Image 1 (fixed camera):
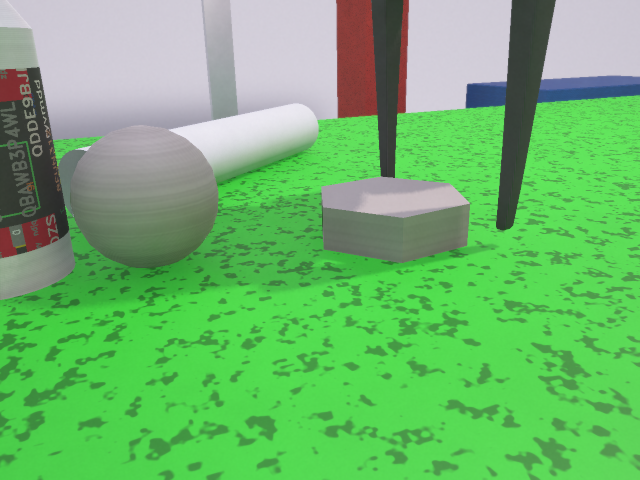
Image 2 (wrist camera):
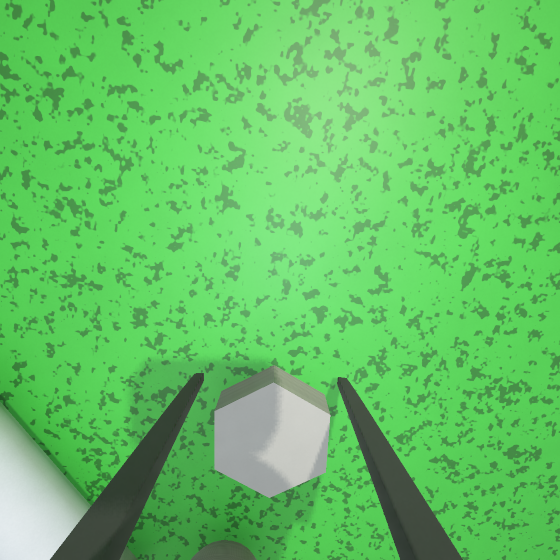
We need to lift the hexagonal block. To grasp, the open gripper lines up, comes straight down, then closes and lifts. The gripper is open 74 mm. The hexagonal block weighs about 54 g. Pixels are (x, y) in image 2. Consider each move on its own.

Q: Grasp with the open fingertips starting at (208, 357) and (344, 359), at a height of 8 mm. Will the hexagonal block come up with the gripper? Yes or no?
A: No

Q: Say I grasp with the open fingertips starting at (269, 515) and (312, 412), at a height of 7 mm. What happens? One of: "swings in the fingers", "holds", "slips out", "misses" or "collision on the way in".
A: collision on the way in

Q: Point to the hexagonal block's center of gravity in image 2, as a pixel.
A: (271, 430)

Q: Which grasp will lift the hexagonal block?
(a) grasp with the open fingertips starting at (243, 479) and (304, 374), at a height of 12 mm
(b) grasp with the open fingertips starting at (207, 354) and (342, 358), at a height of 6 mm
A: (a)

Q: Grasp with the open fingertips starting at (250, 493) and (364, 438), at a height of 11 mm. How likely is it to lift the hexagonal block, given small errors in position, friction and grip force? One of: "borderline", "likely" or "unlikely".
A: unlikely

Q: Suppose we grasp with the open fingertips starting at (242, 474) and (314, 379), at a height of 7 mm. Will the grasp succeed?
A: Yes

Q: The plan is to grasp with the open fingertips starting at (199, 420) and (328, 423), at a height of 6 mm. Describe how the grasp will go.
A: It's held firmly, and lifts cleanly.

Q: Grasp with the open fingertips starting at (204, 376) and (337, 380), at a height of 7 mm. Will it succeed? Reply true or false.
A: false

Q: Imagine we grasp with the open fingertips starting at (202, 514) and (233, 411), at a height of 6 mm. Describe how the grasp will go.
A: A finger hits the hexagonal block on the way in.

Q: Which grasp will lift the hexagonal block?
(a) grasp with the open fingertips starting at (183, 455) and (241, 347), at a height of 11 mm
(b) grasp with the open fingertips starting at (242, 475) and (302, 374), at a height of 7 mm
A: (b)
